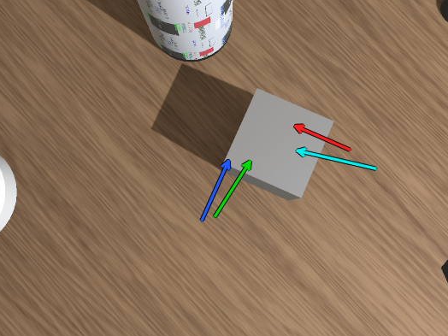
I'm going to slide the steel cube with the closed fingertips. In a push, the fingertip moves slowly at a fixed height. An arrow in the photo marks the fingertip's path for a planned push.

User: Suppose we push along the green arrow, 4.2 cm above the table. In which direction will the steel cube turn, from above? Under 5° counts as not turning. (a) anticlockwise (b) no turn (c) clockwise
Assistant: c
